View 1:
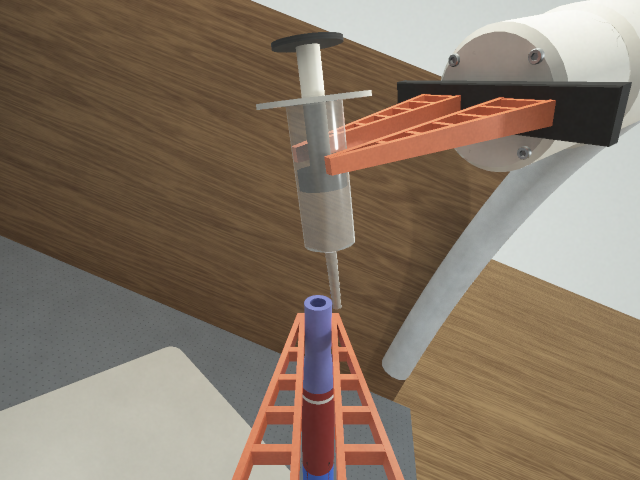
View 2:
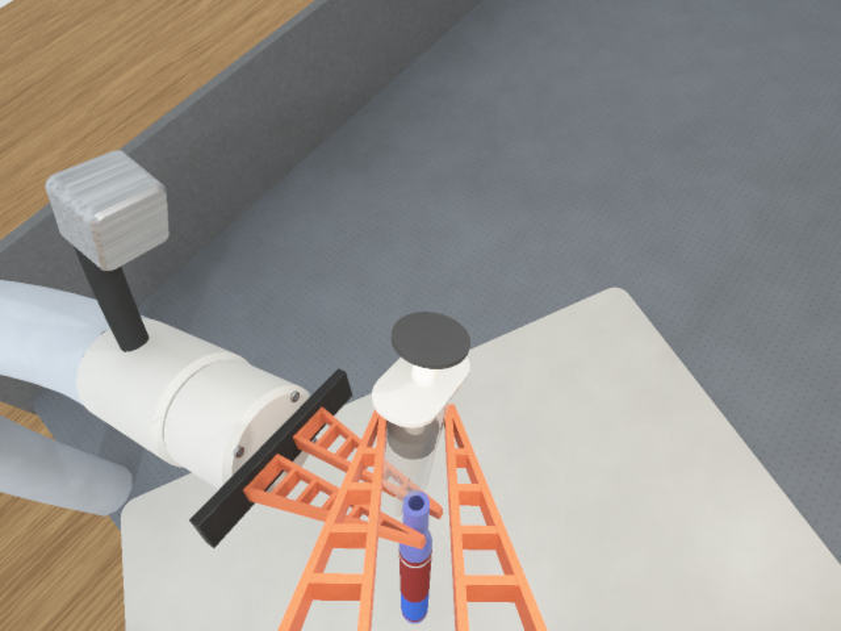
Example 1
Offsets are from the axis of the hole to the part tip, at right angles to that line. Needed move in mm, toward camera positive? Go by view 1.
-3.5 mm

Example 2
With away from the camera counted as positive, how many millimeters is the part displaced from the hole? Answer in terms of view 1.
-3.5 mm

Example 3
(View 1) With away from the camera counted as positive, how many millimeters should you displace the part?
3.5 mm

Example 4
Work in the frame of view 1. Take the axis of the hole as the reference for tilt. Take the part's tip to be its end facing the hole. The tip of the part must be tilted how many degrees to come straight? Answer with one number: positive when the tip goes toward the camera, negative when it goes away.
-4°

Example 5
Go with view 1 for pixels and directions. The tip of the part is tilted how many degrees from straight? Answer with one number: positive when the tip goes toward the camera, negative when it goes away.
+4°

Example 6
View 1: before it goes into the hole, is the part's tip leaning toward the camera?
yes

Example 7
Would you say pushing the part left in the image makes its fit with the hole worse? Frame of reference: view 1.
No

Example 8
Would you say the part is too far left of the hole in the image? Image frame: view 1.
No

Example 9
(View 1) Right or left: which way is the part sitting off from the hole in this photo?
right

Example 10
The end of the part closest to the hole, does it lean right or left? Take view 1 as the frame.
It leans right.

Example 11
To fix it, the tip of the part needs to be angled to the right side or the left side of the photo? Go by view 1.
It needs to be angled to the left side.
